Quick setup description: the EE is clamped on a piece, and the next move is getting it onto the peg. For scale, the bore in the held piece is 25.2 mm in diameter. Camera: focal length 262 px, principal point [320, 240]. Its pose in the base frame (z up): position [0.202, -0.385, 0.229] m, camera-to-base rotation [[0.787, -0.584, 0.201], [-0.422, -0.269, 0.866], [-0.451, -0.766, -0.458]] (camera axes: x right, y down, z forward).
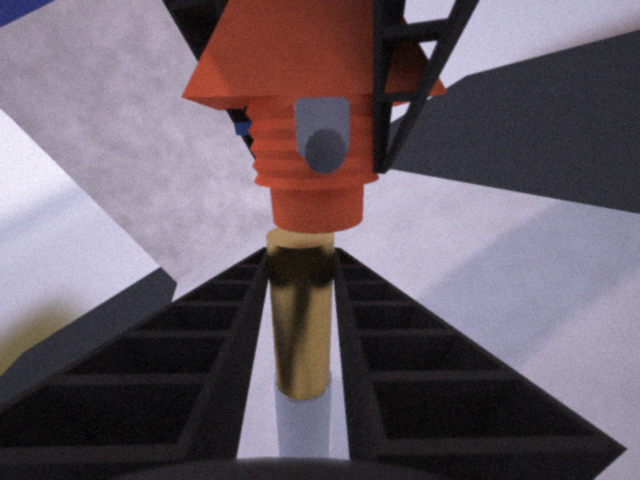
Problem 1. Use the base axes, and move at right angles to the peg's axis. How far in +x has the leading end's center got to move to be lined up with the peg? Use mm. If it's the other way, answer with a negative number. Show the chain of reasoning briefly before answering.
Move right ≈ -5.7 mm, along [0.80, -0.38, -0.47]
Move away from the camera ≈ 4.3 mm, along [0.37, 0.92, -0.12]
x: -5.7 × 0.8 + 4.3 × 0.37 = -3.0 mm
Answer: -3.0
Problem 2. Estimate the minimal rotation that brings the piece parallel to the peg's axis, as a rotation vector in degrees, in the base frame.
[1, 2, 0]
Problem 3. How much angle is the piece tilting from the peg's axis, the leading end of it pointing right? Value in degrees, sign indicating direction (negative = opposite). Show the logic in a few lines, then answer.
Leading end at [318, 218]
50 mm back along its center line: [311, 24]
If it were straight, that would be at [320, 23]
The difference has a component of 8.6 px left
At about 4.06 px/mm, that's 8.6 / 4.06 = 2.1 mm
Its rear end leans asin(2.1 / 50) = 2° that way, so its leading end points right
Answer: 2
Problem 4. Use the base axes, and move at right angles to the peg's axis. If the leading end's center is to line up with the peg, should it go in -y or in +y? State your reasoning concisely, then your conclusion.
Move right ≈ -5.7 mm, along [0.80, -0.38, -0.47]
Move away from the camera ≈ 4.3 mm, along [0.37, 0.92, -0.12]
y: -5.7 × -0.38 + 4.3 × 0.92 = 6.1 mm
Answer: +y
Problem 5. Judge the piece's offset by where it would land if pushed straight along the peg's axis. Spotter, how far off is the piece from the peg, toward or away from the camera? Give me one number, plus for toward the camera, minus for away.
+4.3 mm
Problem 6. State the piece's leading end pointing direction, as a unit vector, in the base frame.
[-0.44, 0.06, -0.89]
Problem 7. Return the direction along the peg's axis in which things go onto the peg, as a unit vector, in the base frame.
[-0.48, 0.08, -0.88]
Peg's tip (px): [300, 234]
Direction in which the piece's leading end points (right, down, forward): [0.03, 0.93, 0.37]
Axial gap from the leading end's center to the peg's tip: 7.1 mm
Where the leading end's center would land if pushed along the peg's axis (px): [317, 239]
